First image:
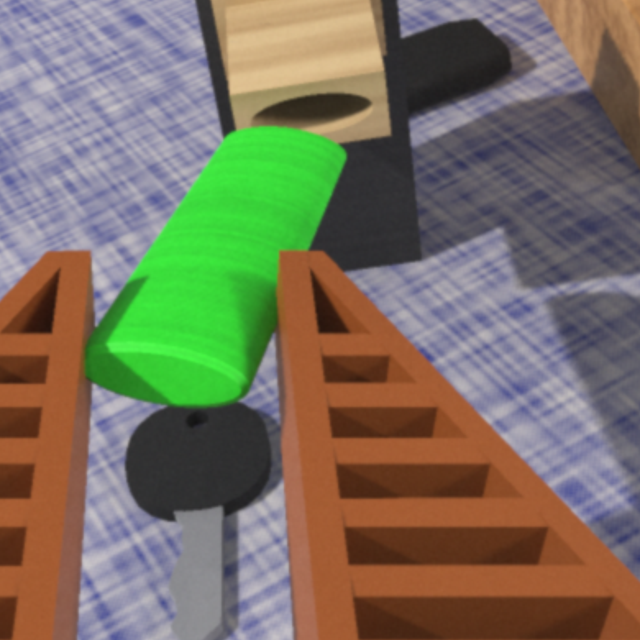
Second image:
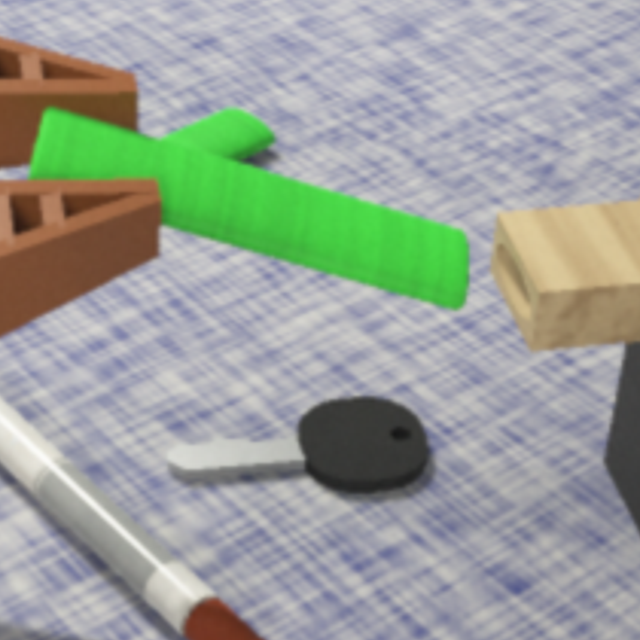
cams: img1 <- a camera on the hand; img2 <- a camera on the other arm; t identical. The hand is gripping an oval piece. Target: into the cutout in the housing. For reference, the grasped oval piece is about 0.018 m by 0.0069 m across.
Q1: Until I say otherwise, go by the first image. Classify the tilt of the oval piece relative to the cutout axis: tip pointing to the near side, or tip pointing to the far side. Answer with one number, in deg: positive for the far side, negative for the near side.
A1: 18
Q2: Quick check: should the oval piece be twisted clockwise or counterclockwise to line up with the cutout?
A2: counterclockwise
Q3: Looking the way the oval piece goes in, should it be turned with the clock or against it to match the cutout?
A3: Against it
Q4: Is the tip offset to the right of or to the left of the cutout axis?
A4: Left
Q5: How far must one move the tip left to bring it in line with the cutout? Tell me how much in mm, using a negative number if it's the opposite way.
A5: -4
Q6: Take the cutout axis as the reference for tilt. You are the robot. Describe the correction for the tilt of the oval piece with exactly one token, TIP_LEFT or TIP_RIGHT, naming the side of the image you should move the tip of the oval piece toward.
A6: TIP_LEFT
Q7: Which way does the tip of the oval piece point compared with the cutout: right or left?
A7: Right
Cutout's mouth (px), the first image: (311,115)
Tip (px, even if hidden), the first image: (284,148)
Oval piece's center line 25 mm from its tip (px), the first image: (250,211)
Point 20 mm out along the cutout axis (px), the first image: (321,197)
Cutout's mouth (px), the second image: (513,281)
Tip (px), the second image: (463,270)
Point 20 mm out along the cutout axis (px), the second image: (390,292)
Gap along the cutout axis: 7 mm
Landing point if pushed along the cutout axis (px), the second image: (505,267)
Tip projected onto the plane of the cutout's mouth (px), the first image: (282,121)
